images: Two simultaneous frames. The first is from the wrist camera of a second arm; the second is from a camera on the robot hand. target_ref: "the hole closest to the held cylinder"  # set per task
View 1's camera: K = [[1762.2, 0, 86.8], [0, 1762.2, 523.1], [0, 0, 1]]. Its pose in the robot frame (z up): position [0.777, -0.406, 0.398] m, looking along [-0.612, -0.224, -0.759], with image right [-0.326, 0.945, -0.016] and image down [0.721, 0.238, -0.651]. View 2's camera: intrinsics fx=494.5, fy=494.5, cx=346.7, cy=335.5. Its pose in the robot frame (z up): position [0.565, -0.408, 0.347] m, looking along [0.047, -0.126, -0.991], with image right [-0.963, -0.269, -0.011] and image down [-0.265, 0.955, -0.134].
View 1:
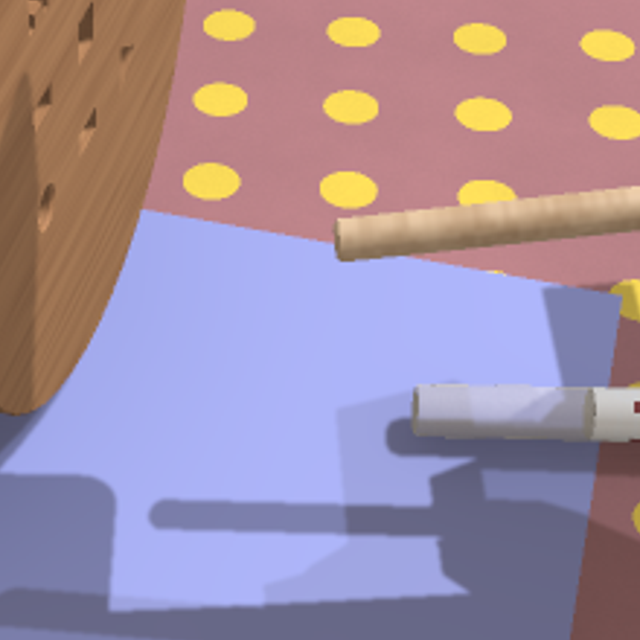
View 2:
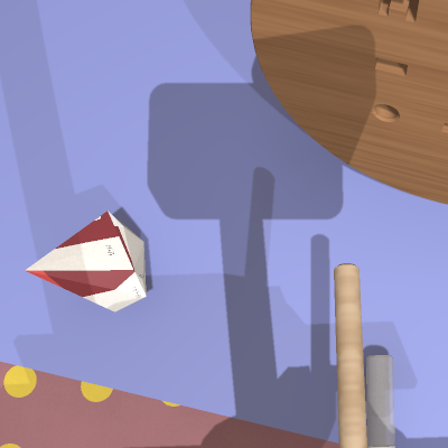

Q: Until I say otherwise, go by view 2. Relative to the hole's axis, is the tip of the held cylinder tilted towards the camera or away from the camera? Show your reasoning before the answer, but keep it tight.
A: If it were straight, the held cylinder would be seen about 75° from end-on
It's seen about 66° from end-on
Its rear end leans 75 - 66 = 9° towards the camera, so its tip points away from the camera
=> away

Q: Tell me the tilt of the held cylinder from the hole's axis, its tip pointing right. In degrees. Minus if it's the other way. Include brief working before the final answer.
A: Tip at [346, 267]
30 mm back along its center line: [350, 385]
If it were straight, that would be at [314, 383]
The difference has a component of 35.2 px right
At about 4.19 px/mm, that's 35.2 / 4.19 = 8.4 mm
Its rear end leans asin(8.4 / 30) = 16° that way, so its tip points left
=> -16

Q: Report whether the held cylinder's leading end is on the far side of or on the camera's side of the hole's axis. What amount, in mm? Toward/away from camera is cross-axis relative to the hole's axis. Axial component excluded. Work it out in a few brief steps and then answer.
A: View 2: tip at [346, 267], hole at [385, 113]
View 1: tip at [334, 241], hole at [46, 207]
Let g be the gap along the axis, d the offset away from view 2's camera, and s the offset to the right in view 2
s ≈ 0.8 mm
In view 2 it looks 36.2 mm out along the axis: 0.85 g + 0.53 d = 36.2
In view 1 it looks -3.6 mm across the axis (down is positive): 0.81 d - 0.59 s = -3.6
Solving: g = 45.0 mm, d = -3.9 mm
=> camera's side, 3.9 mm
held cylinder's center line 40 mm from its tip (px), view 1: [612, 211]
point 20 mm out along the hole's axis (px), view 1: [170, 232]
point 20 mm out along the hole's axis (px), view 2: [366, 181]
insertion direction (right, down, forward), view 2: [0.26, -0.96, 0.13]
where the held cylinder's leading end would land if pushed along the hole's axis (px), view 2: [391, 106]
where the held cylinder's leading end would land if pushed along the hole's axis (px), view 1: [48, 183]

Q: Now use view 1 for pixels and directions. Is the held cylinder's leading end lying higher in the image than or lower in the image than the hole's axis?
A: higher

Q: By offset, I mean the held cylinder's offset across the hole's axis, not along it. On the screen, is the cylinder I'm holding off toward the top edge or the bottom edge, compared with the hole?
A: top

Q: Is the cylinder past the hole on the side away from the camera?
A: No
